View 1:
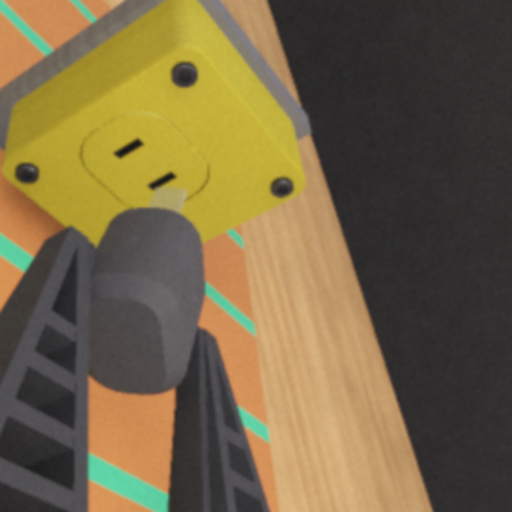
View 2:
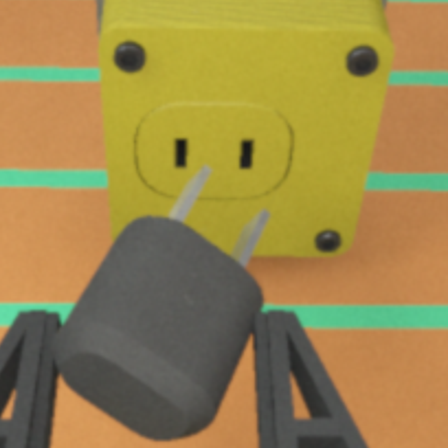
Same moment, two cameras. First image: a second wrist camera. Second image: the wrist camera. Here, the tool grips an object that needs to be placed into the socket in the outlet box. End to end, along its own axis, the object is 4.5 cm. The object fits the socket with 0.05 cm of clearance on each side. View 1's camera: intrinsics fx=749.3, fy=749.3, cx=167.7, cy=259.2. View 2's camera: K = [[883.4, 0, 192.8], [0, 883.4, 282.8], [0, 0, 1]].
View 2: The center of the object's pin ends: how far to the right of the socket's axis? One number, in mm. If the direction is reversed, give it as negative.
2.6
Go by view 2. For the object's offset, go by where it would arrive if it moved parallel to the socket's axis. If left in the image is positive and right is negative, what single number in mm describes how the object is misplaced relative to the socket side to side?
-2.6 mm
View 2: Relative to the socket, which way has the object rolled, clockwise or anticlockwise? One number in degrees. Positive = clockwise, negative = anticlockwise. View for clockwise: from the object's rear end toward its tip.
30
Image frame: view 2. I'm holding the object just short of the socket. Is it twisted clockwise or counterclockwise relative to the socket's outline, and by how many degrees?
Clockwise, 30 degrees.
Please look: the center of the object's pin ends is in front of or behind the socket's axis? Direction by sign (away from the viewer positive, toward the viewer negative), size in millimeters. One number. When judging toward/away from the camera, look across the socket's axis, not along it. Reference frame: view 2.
-5.6
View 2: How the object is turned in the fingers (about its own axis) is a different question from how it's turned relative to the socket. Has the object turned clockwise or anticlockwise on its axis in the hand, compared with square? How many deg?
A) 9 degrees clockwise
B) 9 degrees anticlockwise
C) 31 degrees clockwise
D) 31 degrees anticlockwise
C
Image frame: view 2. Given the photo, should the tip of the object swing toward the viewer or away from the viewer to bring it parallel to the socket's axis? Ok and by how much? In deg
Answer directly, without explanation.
Toward, 1 degree
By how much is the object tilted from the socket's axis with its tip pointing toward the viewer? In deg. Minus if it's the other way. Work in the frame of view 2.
-1
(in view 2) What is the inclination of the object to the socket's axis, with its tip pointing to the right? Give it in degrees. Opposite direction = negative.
21
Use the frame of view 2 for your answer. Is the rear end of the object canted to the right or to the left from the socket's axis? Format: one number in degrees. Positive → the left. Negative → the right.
21
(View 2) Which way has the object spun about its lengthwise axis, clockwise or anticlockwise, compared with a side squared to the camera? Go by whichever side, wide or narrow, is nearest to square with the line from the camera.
Clockwise
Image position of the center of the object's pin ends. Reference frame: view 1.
(174, 217)
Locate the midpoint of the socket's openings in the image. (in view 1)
(145, 165)
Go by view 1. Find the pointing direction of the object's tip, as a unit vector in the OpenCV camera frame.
[0.19, -0.52, 0.83]
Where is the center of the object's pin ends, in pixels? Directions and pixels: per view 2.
(229, 197)
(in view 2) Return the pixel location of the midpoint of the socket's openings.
(213, 153)
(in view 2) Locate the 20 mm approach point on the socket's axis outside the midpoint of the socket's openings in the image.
(215, 227)
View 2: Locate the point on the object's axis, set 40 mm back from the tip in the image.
(137, 371)
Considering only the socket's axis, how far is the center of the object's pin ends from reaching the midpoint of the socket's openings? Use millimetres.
18.5 mm
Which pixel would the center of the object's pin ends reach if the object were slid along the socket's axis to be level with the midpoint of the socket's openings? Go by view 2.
(226, 130)
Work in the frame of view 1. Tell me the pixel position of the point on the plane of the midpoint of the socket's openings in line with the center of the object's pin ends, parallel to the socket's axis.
(171, 159)
